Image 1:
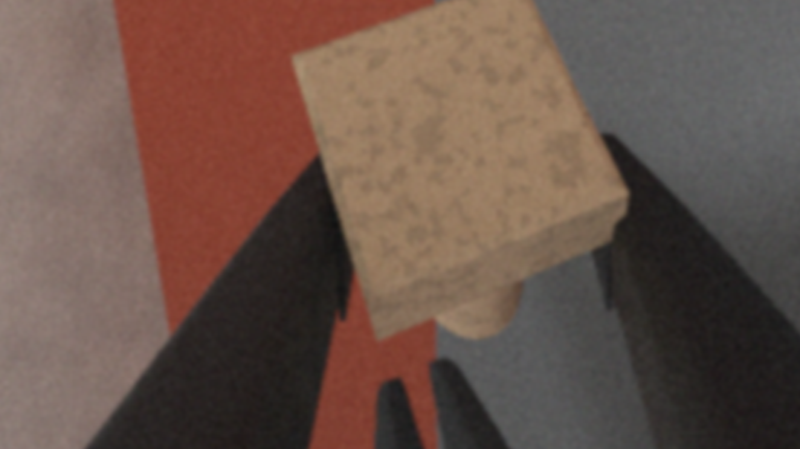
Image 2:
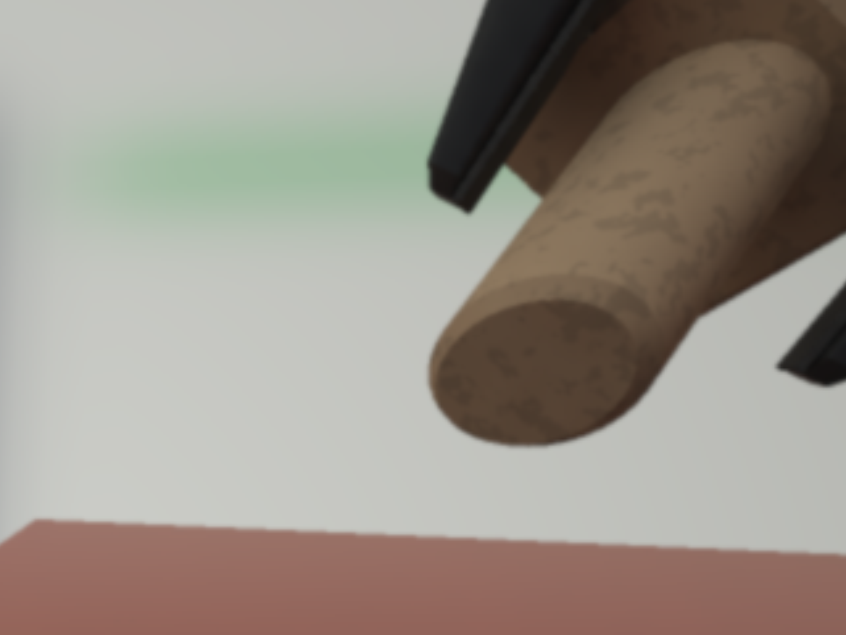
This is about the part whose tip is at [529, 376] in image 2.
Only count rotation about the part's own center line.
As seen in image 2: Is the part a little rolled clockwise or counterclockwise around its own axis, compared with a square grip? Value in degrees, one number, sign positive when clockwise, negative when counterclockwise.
+19
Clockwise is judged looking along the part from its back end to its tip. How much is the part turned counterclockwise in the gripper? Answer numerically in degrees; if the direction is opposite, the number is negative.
+19
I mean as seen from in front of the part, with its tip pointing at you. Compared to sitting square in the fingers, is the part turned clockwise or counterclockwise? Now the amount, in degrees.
clockwise, 19°
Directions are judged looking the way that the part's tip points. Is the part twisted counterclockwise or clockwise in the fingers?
counterclockwise
